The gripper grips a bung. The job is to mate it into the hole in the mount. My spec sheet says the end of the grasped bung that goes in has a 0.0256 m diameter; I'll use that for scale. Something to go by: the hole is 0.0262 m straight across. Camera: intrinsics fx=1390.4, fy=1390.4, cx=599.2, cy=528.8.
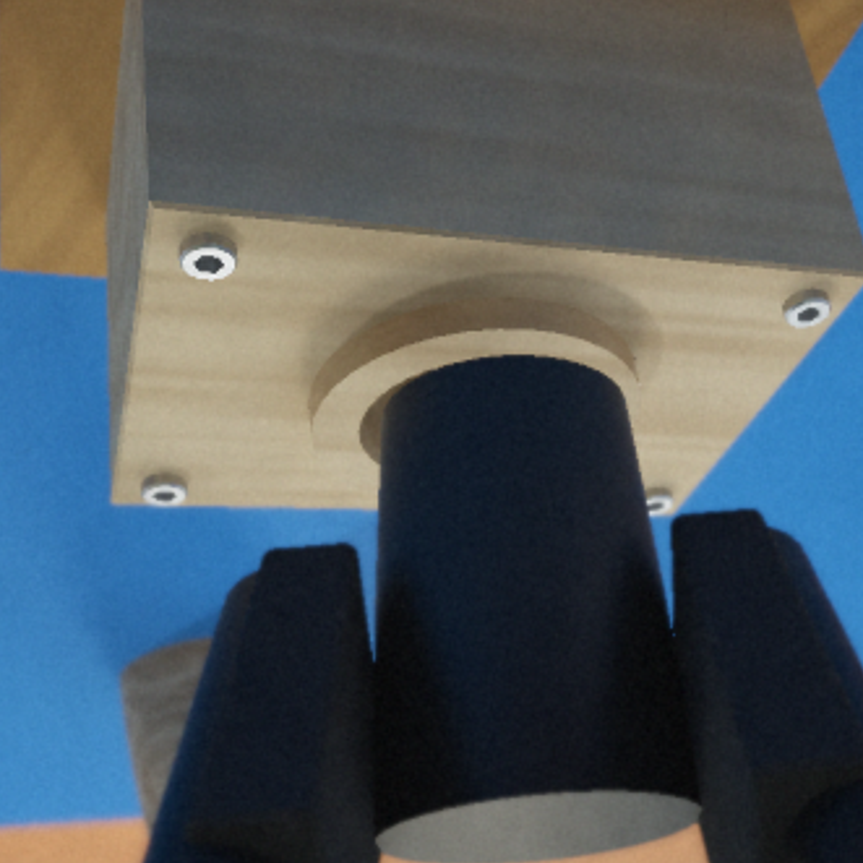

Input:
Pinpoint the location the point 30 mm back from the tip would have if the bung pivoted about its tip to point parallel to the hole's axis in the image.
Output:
(553, 722)

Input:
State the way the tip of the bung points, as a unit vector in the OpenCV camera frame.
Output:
[-0.10, -0.91, 0.40]

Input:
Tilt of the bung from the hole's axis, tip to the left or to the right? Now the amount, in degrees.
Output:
Right, 4 degrees

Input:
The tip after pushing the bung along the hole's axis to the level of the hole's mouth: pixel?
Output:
(488, 317)

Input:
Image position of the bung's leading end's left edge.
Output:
(382, 429)

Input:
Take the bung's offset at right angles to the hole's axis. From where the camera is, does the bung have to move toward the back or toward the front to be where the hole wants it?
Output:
back

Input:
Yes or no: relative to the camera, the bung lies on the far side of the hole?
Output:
No

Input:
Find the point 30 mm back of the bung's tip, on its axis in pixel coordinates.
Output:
(531, 729)

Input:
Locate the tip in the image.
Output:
(504, 418)

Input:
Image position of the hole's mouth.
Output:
(479, 425)

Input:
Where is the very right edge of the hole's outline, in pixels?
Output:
(596, 407)

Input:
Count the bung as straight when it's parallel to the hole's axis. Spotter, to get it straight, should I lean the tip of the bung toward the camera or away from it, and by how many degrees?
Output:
Away from the camera, 2°
